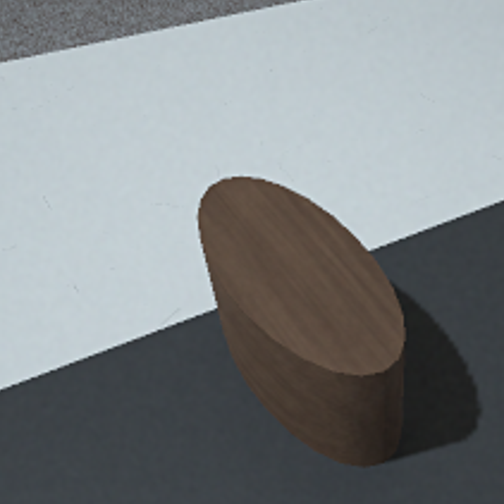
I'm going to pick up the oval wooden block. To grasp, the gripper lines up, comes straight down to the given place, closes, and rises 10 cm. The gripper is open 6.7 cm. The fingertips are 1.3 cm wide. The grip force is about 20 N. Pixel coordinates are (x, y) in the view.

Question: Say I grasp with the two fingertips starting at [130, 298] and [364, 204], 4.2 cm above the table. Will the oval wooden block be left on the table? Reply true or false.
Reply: true
